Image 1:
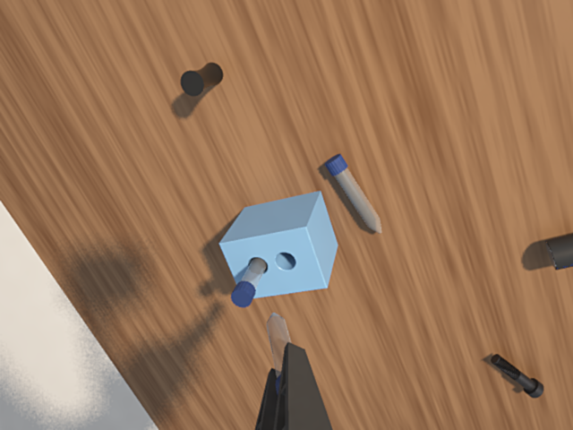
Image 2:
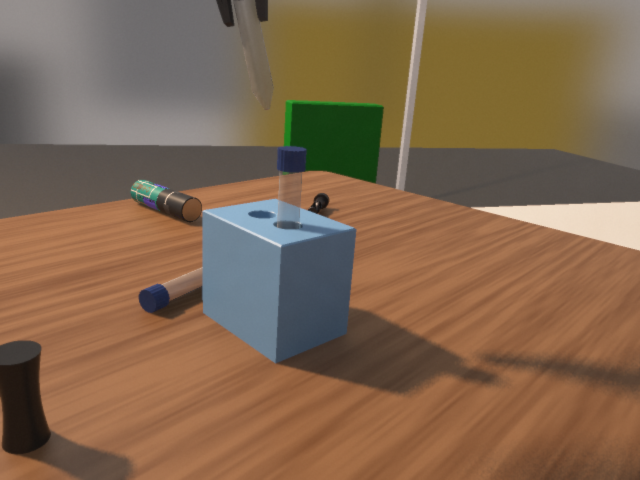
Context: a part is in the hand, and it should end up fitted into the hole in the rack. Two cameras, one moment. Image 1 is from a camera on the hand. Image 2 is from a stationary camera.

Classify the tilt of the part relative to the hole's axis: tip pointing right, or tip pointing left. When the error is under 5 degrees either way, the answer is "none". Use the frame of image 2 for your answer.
Right
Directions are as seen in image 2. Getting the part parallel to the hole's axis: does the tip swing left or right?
Left
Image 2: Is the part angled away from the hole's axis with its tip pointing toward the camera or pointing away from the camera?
Toward
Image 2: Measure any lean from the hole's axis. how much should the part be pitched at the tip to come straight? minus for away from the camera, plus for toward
-19°
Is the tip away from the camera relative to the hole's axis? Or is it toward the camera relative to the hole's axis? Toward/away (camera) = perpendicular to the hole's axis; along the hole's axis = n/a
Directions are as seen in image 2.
Away
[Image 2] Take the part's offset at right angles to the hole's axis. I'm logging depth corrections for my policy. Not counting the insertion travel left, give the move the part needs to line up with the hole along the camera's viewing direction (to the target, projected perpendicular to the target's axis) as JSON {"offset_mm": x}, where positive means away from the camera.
{"offset_mm": -4.9}
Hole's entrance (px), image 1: [285, 261]
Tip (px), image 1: [273, 314]
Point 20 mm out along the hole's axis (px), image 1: [277, 281]
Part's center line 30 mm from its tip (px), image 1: [282, 352]
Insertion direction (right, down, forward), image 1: [0.22, -0.44, 0.87]
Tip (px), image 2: [267, 109]
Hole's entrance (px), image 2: [262, 214]
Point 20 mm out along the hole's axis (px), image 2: [264, 170]
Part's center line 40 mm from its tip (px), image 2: [247, 16]
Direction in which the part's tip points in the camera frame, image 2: [0.20, 0.98, 0.04]
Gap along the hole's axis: 4.53 cm
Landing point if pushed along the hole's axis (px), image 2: [263, 211]
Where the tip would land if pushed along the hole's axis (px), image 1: [292, 265]
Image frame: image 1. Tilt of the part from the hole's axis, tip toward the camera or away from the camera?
Away
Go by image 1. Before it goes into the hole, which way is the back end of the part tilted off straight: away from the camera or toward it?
The back end is tilted 14° toward the camera.
